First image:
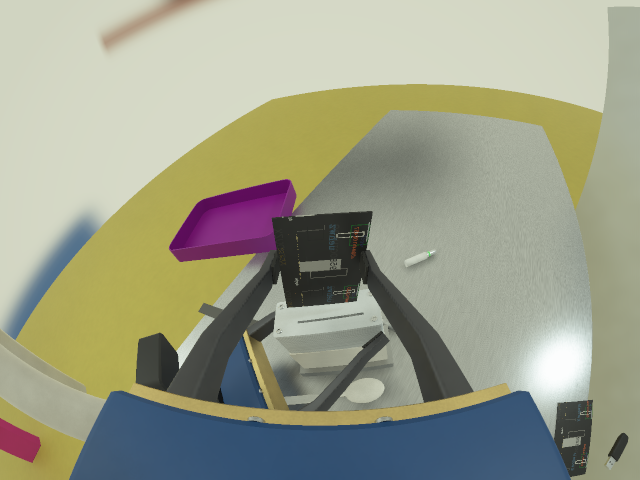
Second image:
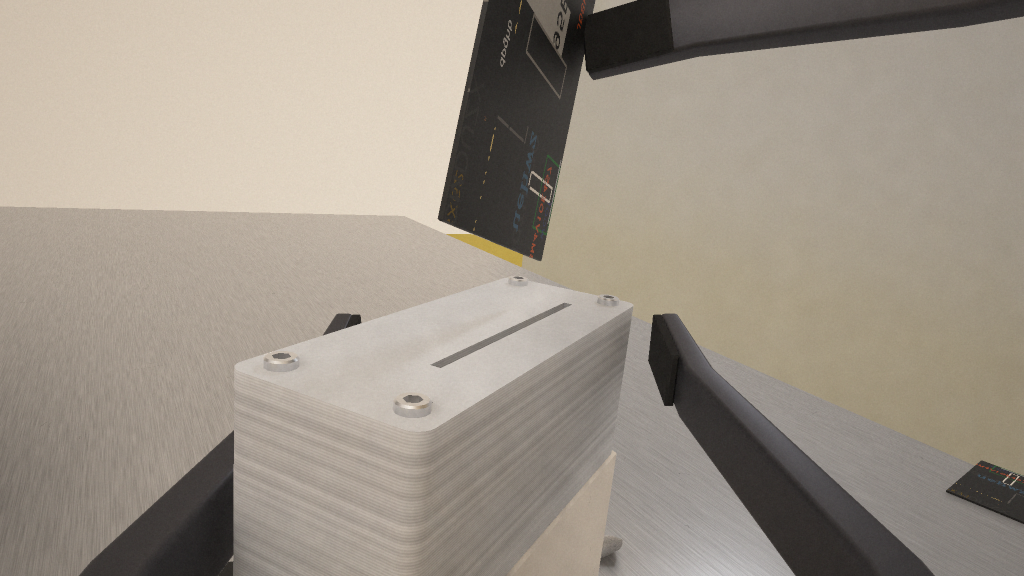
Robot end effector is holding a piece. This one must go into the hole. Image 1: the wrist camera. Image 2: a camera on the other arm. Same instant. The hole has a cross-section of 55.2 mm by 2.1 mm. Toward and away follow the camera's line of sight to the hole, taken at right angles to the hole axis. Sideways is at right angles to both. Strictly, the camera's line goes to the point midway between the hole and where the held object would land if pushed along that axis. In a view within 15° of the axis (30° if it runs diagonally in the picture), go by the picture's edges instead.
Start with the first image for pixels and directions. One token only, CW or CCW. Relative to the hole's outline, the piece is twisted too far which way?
CCW
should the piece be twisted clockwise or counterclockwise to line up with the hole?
clockwise
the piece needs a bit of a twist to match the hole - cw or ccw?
cw
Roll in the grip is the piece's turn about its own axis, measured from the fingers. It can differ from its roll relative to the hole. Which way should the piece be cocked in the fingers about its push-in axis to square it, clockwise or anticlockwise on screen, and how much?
clockwise, 6°
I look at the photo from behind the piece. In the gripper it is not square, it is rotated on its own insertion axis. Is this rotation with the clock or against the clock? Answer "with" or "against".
against
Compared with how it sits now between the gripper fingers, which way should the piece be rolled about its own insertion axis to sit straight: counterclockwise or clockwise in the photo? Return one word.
clockwise
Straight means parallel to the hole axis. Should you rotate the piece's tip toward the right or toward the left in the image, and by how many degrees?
Toward the right, 14°
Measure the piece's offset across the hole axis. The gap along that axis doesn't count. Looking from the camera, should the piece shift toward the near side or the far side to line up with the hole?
Near side
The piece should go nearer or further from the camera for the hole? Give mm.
Nearer, 4 mm.
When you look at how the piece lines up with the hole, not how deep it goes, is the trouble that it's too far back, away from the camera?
Yes
